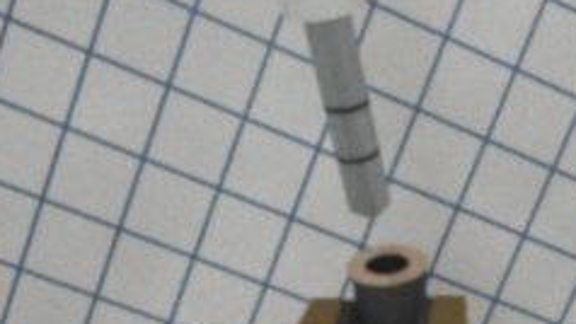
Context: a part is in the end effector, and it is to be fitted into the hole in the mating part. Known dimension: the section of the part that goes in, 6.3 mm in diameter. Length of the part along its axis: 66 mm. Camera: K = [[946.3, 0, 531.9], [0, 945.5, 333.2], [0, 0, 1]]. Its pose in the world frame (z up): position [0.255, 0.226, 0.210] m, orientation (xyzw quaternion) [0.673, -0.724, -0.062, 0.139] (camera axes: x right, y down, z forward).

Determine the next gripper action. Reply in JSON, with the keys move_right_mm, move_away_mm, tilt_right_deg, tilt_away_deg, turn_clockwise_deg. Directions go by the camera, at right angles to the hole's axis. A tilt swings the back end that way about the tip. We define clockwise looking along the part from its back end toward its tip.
{"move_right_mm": 1.4, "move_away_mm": -0.6, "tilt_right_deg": 5, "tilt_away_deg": 3, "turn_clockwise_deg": 0}

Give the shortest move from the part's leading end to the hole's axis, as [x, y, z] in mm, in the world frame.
[-0.2, -1.5, 0.5]

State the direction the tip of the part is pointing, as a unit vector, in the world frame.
[-0.94, -0.08, -0.34]

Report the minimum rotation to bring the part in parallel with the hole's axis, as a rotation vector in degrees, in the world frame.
[1, 3, -5]

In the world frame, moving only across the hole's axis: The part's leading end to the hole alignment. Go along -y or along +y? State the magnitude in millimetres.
-y, 1 mm

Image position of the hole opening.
[387, 264]

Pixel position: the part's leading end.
[370, 209]

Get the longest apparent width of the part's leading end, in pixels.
30 px

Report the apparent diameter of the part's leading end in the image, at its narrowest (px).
14 px

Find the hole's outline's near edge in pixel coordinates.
[388, 275]

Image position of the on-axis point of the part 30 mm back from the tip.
[324, 6]

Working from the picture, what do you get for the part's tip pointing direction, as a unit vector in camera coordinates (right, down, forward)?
[0.10, 0.79, 0.60]

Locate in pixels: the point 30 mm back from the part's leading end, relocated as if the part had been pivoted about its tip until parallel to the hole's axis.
[344, 1]

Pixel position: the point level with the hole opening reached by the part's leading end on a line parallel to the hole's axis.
[377, 263]

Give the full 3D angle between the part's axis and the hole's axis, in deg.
6°
